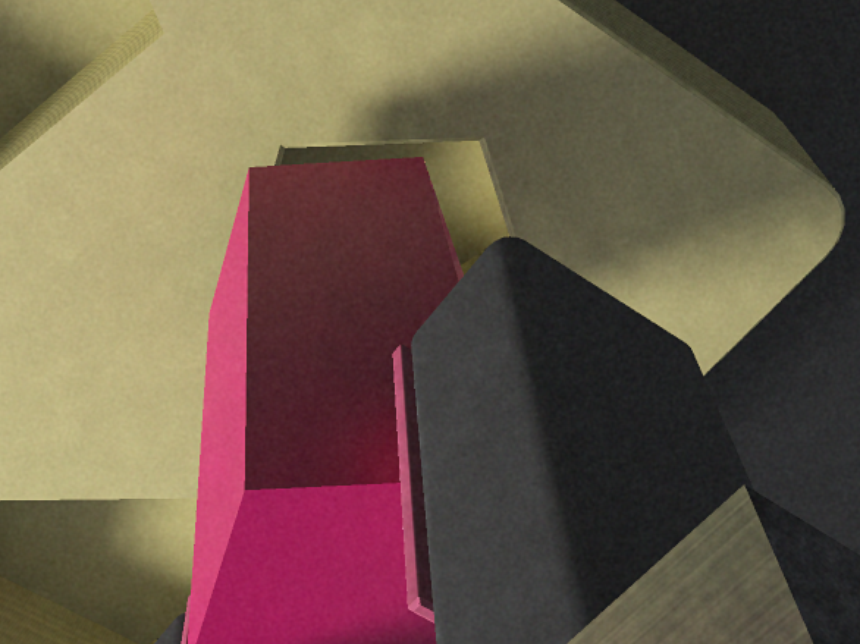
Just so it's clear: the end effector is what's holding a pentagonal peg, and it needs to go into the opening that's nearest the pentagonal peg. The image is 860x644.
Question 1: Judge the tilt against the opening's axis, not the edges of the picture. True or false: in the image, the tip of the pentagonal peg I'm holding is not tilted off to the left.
False

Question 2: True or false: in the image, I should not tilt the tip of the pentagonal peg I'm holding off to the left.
True

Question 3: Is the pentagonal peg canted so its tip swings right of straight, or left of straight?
Left

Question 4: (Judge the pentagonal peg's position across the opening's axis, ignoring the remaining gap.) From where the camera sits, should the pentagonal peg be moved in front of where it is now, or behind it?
behind

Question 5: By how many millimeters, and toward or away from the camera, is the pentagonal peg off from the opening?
5 mm toward the camera.

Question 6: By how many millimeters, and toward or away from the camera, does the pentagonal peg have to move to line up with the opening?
5 mm away from the camera.

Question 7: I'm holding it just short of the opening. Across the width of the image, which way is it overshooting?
To the left.

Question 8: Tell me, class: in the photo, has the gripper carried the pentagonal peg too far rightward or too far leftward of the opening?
It has carried it too far leftward.

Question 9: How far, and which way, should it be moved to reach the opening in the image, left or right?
6 mm right
